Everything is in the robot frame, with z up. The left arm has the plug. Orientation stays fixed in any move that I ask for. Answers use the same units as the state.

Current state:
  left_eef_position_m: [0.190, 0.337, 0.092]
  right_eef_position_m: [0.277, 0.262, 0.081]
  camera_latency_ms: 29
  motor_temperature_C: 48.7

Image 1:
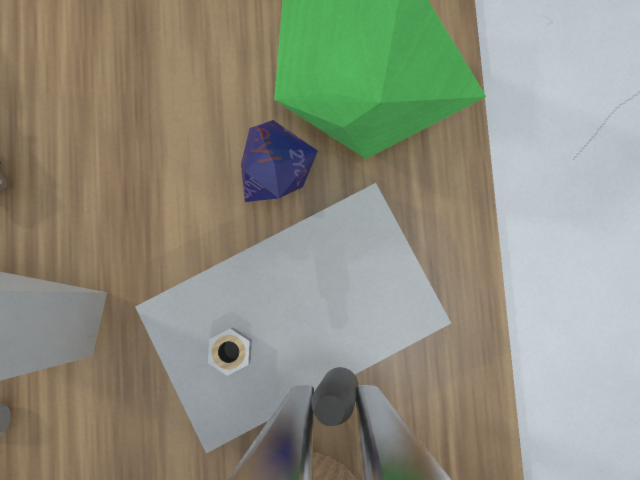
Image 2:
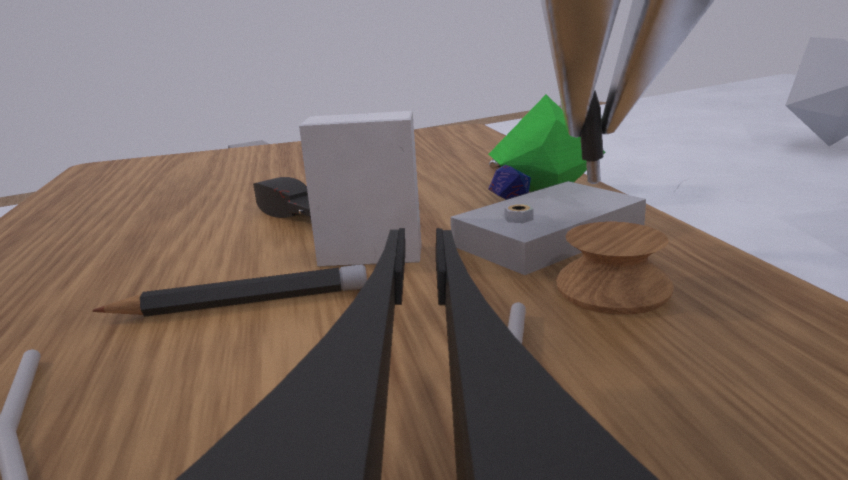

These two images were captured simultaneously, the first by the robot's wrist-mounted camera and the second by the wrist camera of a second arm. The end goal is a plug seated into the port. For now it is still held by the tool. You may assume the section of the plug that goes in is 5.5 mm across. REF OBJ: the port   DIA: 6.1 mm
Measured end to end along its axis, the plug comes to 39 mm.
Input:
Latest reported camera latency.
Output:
29 ms
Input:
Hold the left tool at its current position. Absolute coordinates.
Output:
[0.190, 0.337, 0.092]
